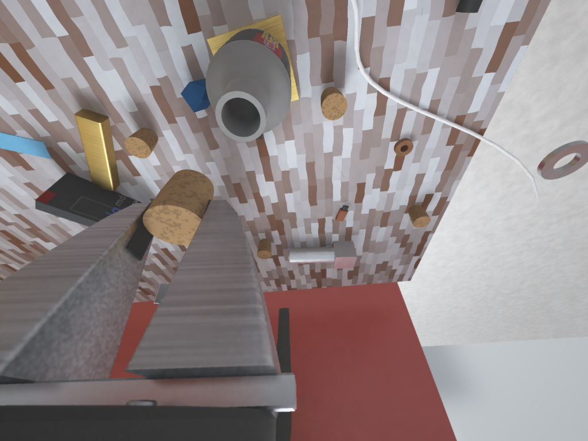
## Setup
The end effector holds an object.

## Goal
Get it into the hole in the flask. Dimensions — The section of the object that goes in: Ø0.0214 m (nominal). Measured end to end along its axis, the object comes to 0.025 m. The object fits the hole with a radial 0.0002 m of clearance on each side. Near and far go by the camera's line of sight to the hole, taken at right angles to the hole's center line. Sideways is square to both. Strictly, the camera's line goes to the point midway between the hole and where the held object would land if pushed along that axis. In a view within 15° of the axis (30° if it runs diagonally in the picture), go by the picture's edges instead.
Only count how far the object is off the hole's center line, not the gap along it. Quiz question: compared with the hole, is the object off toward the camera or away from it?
Away from it
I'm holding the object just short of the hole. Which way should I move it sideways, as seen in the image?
Right.
